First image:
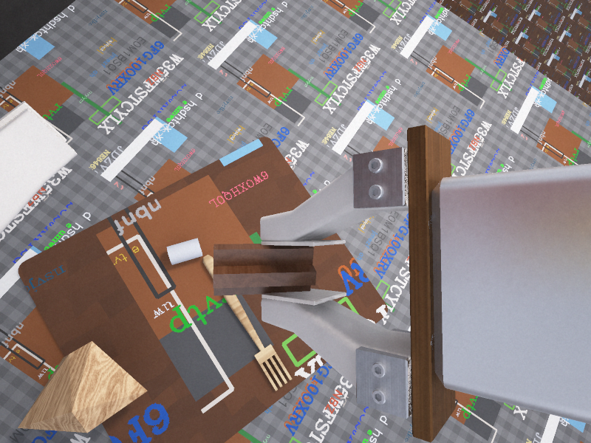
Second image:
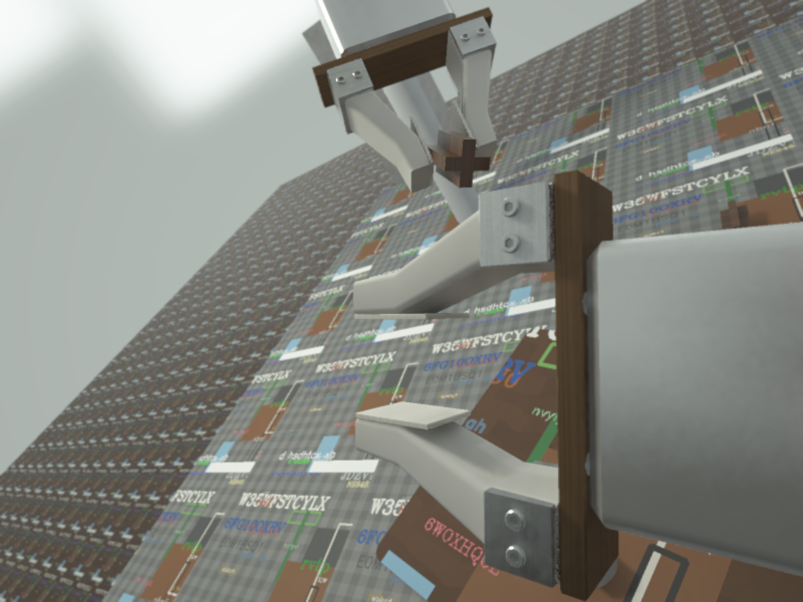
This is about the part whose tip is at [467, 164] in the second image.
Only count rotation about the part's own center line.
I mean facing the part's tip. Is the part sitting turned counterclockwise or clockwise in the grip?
Clockwise

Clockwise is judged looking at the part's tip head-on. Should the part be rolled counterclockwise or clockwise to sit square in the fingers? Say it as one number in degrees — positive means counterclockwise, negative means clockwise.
+19

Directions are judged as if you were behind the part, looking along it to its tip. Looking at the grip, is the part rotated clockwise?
No

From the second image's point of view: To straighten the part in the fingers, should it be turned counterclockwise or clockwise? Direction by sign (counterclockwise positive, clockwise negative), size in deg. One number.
+19
